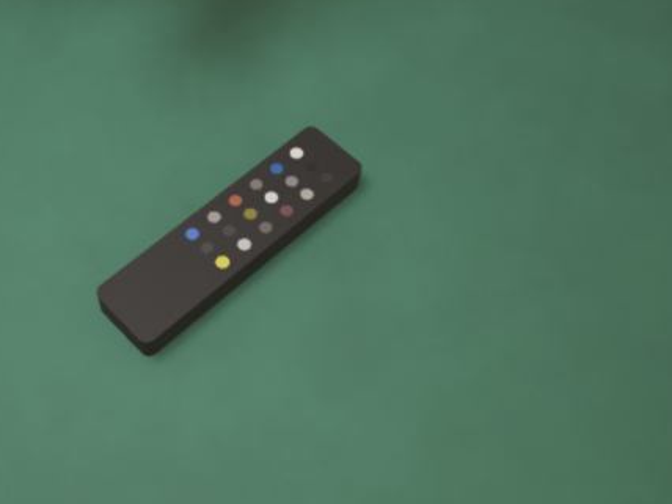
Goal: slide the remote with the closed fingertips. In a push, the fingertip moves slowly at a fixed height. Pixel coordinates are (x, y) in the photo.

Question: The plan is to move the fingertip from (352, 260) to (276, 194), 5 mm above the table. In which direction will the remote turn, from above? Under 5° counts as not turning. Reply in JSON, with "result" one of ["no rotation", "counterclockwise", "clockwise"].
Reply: {"result": "counterclockwise"}
